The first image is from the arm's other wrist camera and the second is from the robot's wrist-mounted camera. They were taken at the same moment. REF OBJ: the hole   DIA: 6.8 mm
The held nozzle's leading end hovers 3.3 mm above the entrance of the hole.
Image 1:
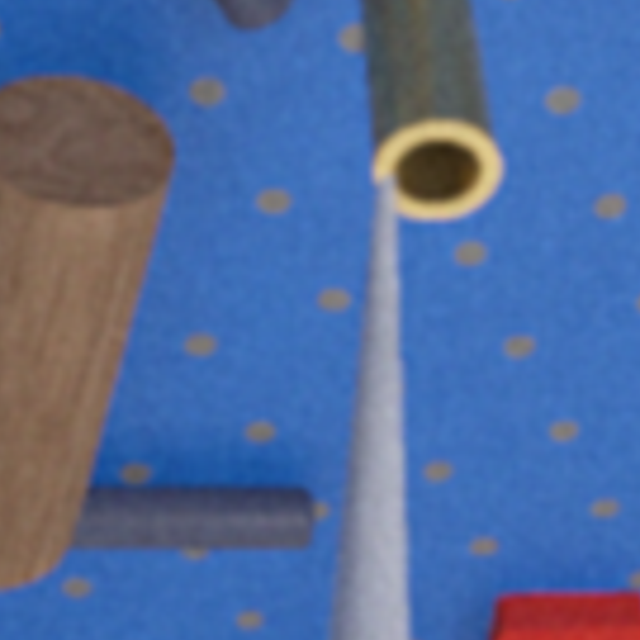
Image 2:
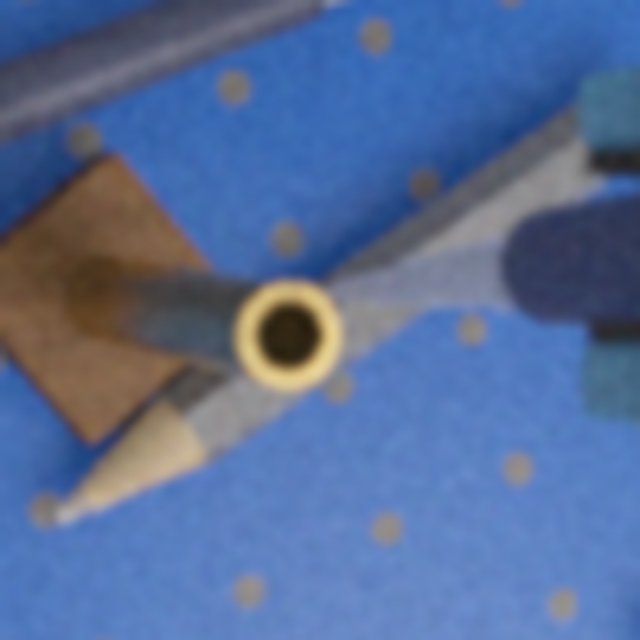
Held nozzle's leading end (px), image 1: (385, 181)
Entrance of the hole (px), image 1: (437, 172)
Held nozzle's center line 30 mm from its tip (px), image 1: (371, 553)
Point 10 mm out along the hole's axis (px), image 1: (449, 267)
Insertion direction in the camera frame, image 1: [-0.10, -0.62, 0.78]
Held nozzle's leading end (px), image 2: (328, 293)
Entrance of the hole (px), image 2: (289, 335)
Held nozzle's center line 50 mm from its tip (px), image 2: (535, 268)
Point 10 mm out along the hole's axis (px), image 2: (332, 344)
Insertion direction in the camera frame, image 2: [-0.49, -0.09, 0.87]
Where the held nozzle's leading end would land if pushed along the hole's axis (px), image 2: (314, 291)
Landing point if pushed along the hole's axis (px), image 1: (382, 151)

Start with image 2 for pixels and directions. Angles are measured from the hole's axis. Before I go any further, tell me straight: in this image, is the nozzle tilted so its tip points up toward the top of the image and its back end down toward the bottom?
No

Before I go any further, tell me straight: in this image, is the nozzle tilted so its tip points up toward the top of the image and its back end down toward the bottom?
No

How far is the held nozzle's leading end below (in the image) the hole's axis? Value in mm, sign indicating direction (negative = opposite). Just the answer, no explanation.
-4

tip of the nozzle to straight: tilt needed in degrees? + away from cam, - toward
-6°

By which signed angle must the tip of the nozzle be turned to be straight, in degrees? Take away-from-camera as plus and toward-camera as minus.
-6°

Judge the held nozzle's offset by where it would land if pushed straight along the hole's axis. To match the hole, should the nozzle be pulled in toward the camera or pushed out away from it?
Pulled in

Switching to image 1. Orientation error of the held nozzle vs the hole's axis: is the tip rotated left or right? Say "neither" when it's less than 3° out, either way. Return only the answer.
Right

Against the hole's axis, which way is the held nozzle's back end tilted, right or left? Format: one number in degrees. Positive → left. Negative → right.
6
